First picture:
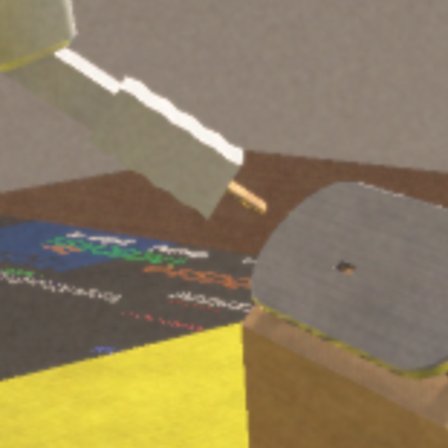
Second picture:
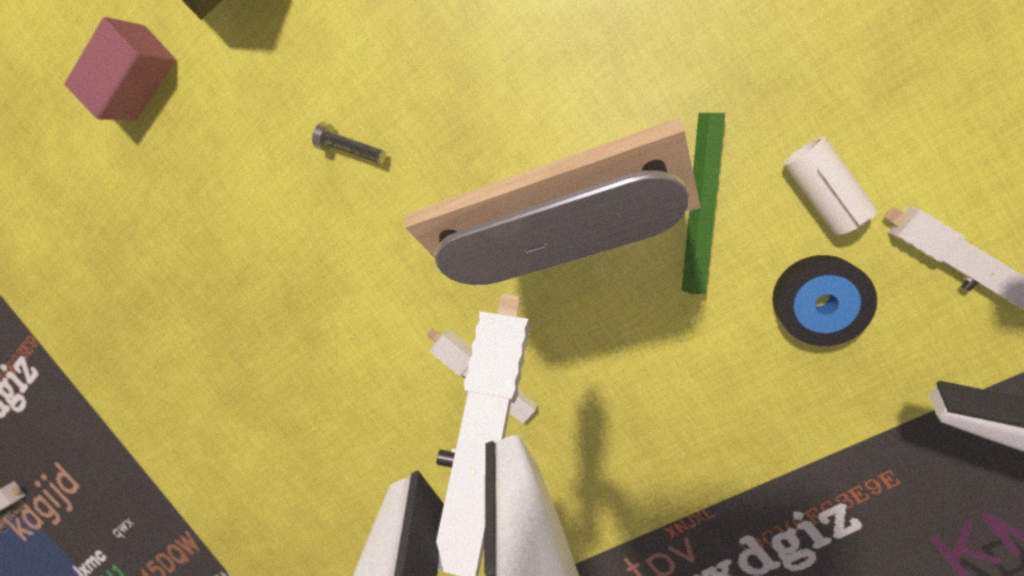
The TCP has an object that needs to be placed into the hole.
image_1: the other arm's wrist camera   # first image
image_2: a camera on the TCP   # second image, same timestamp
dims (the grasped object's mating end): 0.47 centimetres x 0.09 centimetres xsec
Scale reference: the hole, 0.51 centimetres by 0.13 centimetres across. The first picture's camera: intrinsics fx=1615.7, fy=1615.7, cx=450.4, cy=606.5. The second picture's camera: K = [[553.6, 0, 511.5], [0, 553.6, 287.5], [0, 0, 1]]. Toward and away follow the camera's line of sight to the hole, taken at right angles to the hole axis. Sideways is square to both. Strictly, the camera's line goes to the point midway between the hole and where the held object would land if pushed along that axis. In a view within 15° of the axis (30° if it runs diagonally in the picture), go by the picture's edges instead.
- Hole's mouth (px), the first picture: [345, 267]
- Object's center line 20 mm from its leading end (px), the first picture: [129, 122]

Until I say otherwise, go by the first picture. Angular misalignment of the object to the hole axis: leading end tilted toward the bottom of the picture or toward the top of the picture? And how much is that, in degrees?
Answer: 10° up
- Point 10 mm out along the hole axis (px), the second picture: [539, 284]

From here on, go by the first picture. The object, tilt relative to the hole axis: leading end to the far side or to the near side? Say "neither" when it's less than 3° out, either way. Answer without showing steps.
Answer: Near side

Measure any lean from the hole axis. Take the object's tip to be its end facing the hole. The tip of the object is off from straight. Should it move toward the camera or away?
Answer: away

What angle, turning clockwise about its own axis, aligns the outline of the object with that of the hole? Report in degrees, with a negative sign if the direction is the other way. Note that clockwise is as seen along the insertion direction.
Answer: -18
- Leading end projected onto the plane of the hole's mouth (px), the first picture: [318, 260]
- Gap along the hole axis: 10.5 mm
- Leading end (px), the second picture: [510, 295]
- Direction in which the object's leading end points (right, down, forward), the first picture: [0.82, 0.48, 0.31]

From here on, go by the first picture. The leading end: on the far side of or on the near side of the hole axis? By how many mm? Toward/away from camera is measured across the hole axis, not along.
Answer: 7.1 mm to the far side

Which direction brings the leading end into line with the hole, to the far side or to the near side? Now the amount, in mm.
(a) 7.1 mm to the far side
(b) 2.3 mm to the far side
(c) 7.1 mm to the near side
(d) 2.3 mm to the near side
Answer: c
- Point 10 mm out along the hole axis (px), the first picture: [293, 218]
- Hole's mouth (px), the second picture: [535, 248]
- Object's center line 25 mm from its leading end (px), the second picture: [488, 405]
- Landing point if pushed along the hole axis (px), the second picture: [507, 257]

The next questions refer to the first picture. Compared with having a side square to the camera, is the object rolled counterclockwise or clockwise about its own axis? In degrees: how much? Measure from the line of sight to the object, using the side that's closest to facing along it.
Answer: Can't tell exactly from this view: probably between 28° clockwise and 9° counterclockwise. I'd look again from closer, or from another side.
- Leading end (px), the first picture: [264, 209]

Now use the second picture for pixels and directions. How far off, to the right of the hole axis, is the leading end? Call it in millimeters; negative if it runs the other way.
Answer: -6.8

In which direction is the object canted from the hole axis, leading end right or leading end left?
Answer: Right

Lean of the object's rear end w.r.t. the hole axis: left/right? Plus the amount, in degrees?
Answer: 16° left
